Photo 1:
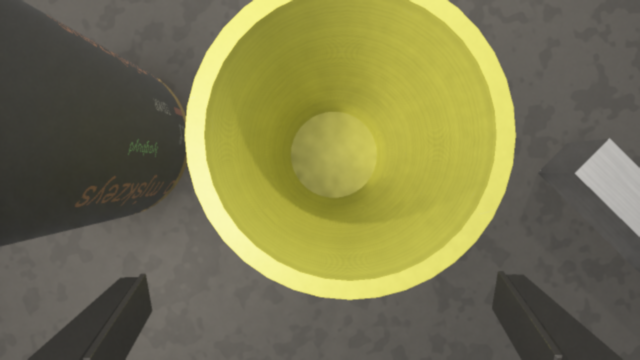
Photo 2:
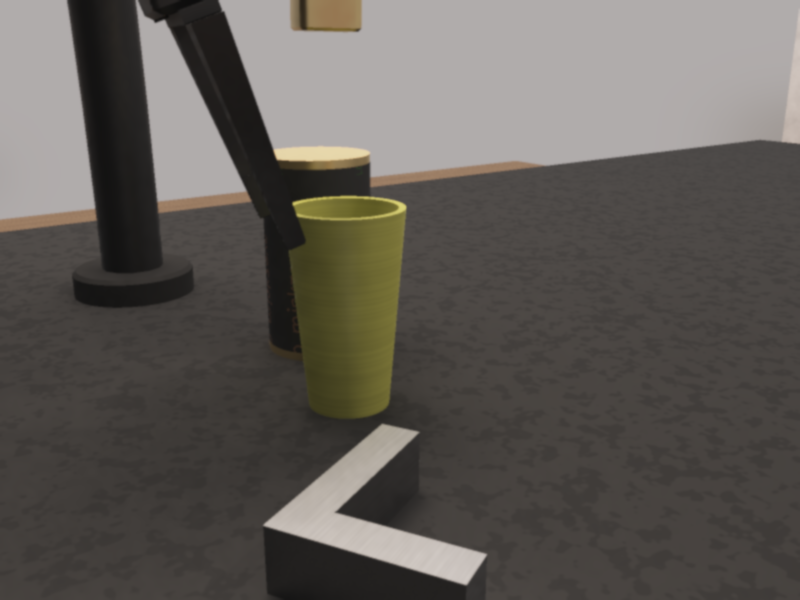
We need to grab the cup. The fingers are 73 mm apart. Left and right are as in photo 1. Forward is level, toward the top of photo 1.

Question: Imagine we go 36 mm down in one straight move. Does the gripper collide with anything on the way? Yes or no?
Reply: No
